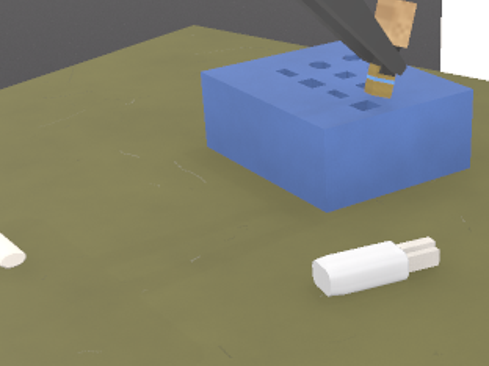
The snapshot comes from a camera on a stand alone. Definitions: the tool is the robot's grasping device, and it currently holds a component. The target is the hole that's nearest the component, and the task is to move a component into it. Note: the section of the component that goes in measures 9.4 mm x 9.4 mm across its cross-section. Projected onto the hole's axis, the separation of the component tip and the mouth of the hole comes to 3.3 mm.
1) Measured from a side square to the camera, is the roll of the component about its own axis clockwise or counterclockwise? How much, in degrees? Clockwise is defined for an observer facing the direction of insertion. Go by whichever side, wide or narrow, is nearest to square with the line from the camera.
Can't tell exactly from this view: somewhere between 5 degrees clockwise and 30 degrees counterclockwise. I'd look again from closer, or from another side.

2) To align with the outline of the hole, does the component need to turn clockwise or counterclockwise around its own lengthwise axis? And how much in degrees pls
Can't tell exactly from this view: probably between 1 degree counterclockwise and 36 degrees counterclockwise. A closer look or another angle would help.

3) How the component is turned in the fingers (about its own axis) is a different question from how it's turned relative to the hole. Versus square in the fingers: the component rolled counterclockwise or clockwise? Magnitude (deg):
Hard to tell from this view: somewhere between 25 degrees clockwise and 9 degrees counterclockwise. A closer look or another angle would help.

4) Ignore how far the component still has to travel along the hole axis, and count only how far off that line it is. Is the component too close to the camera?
No.

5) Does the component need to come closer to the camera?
Yes.

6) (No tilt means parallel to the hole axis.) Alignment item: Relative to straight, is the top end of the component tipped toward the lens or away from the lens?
The top end is tipped 14° away from the lens.

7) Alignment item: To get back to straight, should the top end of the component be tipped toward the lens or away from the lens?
The top end should be tipped 14° toward the lens.

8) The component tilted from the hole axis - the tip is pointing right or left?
Left
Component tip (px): (377, 95)
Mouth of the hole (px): (365, 105)
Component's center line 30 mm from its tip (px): (391, 26)
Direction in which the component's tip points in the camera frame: [-0.21, 0.93, 0.30]
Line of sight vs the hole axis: 71 degrees
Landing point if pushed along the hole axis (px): (377, 102)
